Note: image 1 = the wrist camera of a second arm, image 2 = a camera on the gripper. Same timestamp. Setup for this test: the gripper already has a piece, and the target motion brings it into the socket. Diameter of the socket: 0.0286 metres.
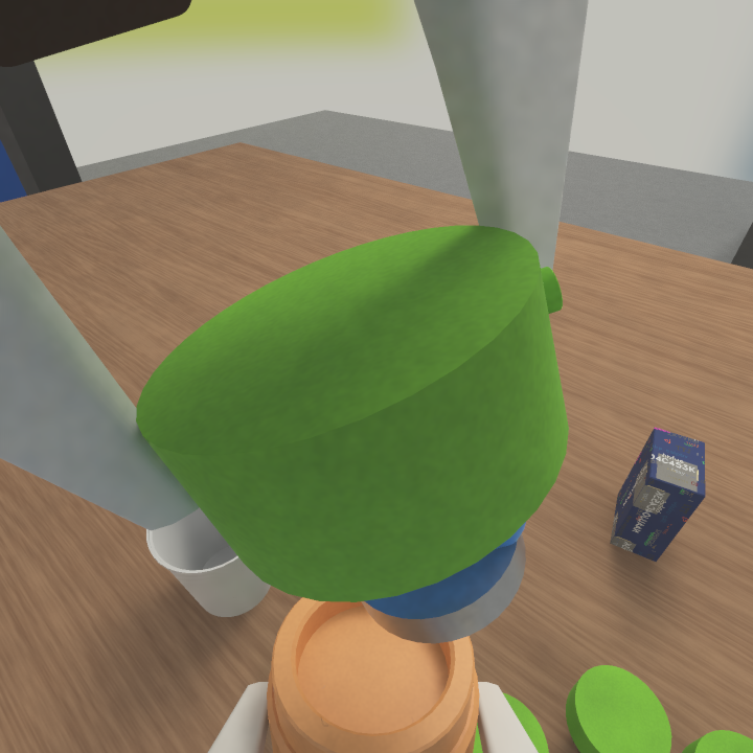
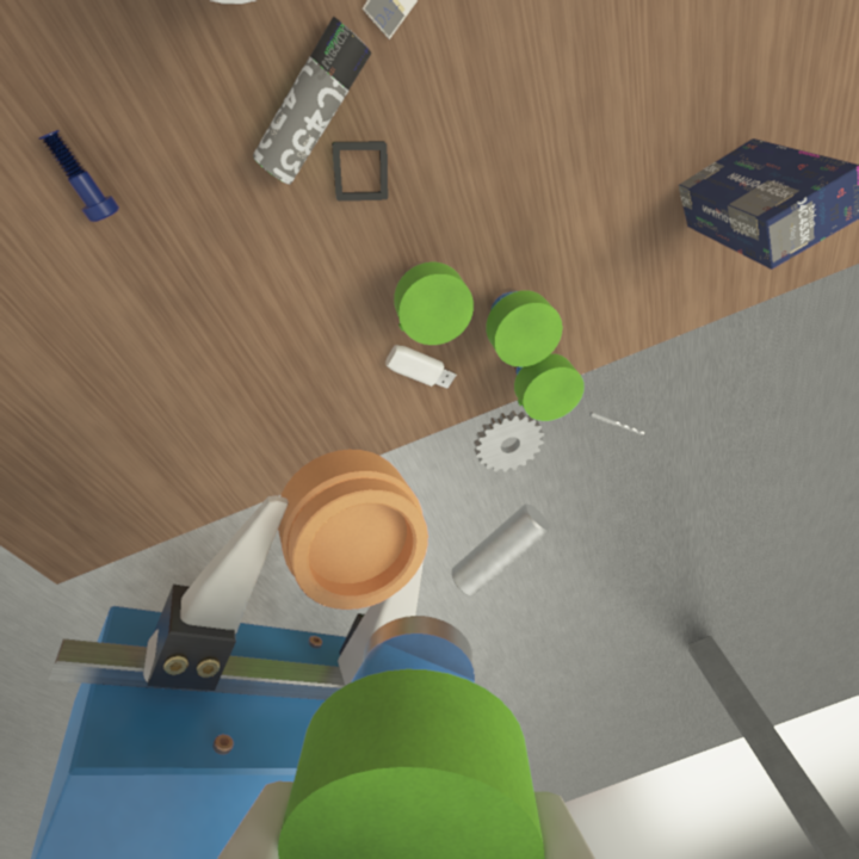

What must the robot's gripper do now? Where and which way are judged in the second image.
Swing the piece's rear end 19.7° right and 8.7° farther from the camera, pivoting on its tip. Shift the piece 3 mm left and 12 mm closer to the camera. Then guide it straight in.
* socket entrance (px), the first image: (373, 645)
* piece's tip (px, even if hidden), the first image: (443, 570)
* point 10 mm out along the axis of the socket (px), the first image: (373, 606)
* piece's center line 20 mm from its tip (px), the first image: (402, 478)
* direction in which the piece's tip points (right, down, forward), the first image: [0.34, 0.80, 0.49]
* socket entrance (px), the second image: (363, 552)
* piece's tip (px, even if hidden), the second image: (418, 647)
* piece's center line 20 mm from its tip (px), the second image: (416, 721)
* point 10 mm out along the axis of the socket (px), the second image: (373, 575)
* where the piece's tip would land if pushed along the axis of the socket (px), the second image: (387, 580)
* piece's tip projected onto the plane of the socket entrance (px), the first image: (434, 682)
